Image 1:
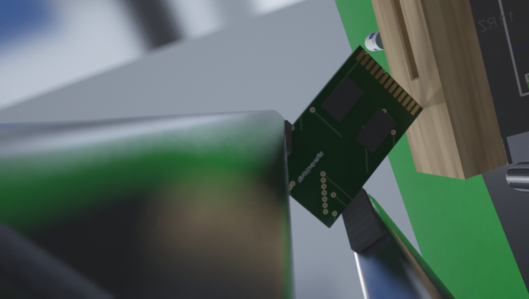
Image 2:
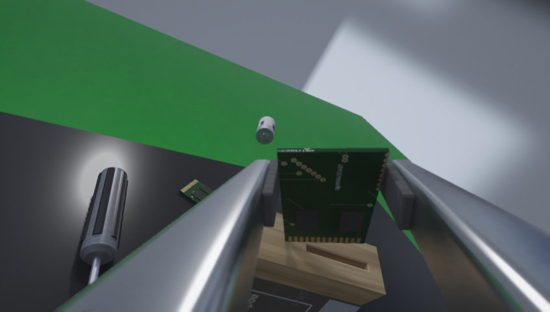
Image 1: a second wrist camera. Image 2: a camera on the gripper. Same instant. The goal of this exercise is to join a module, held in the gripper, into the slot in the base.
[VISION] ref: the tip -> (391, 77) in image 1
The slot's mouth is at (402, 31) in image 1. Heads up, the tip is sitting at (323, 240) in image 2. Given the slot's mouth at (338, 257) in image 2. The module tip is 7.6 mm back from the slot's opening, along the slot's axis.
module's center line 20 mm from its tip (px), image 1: (350, 128)
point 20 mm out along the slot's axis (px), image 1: (343, 47)
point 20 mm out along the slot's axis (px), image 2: (373, 235)
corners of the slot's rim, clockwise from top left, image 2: (307, 244), (367, 263), (368, 270), (307, 251)
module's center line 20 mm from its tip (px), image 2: (326, 209)
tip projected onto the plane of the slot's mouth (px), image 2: (312, 249)
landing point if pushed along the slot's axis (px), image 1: (413, 71)
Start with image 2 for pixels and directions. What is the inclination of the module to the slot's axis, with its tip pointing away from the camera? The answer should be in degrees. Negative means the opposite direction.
26
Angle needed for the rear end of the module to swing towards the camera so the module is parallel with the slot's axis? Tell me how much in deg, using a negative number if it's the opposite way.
-26
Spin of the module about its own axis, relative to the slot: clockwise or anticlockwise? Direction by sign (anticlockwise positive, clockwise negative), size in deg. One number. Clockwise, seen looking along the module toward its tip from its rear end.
-1
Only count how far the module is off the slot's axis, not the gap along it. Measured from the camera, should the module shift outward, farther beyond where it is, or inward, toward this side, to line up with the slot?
Outward
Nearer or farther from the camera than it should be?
nearer
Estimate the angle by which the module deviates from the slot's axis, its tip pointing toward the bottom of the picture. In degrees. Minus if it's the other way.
20
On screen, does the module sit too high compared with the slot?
Yes
